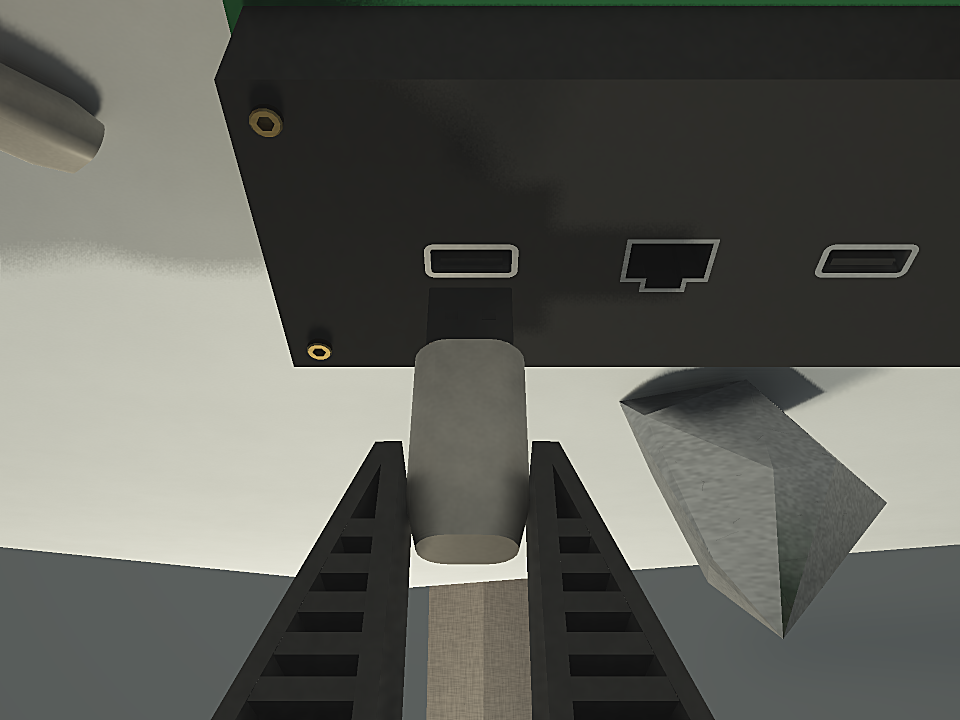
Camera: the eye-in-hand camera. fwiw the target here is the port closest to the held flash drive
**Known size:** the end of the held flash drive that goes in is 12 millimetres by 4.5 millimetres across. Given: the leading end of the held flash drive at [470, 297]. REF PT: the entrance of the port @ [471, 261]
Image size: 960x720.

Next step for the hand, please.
It's lined up and straight, so slide it straight in.
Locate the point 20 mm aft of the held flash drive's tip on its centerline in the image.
[469, 406]
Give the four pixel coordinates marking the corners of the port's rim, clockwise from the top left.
[429, 249], [512, 249], [511, 272], [431, 272]
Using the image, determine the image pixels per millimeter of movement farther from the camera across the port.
4.8
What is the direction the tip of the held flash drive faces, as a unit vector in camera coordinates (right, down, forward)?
[0.00, -0.77, 0.64]
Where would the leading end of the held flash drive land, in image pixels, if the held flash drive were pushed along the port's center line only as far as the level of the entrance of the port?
[471, 260]
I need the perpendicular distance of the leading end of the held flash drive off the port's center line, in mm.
0.1
